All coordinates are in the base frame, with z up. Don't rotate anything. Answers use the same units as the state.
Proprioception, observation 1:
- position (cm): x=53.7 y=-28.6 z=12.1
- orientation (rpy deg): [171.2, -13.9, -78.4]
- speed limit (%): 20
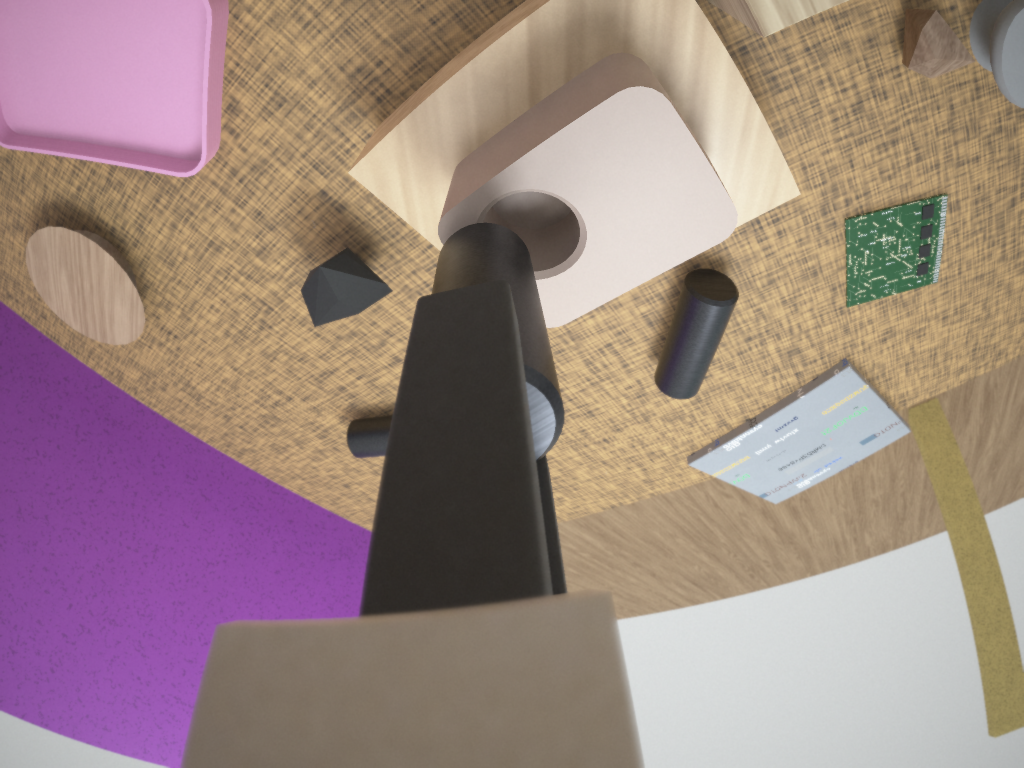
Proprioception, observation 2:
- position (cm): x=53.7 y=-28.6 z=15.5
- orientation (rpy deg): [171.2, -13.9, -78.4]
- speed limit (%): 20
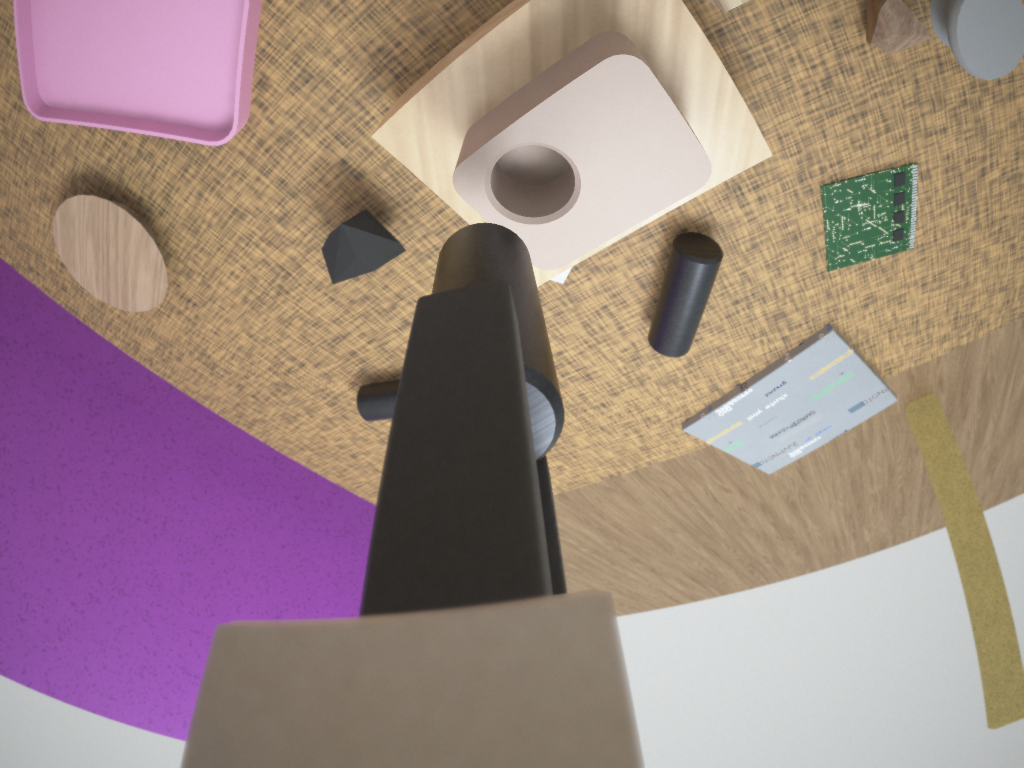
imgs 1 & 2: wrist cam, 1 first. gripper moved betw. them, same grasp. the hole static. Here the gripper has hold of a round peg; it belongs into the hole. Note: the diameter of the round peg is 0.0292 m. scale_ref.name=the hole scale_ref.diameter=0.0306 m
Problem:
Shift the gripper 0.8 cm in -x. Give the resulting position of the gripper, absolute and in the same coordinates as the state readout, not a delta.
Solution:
x=52.9 y=-28.6 z=15.5
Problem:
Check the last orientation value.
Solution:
[171.2, -13.9, -78.4]
